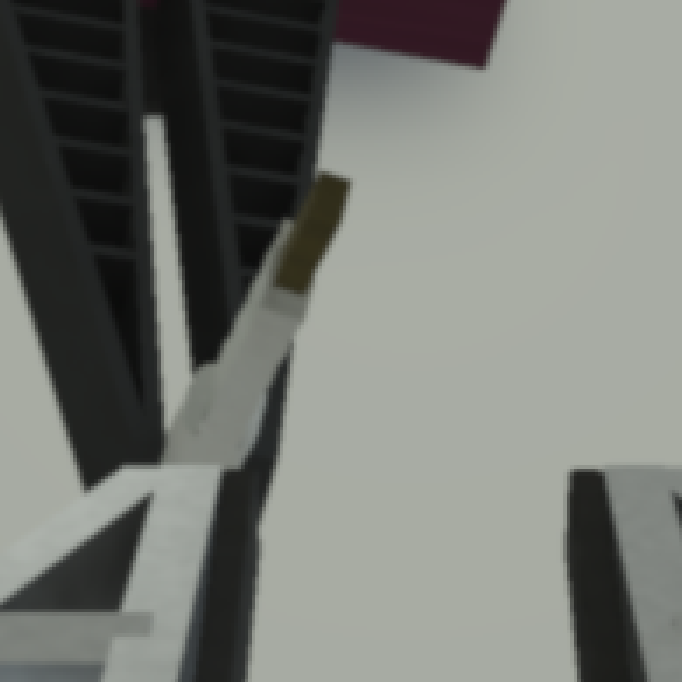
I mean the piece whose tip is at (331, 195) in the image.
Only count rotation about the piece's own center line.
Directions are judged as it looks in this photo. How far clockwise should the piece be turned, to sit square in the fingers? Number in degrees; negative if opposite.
-11.2
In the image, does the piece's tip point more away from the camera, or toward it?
Toward
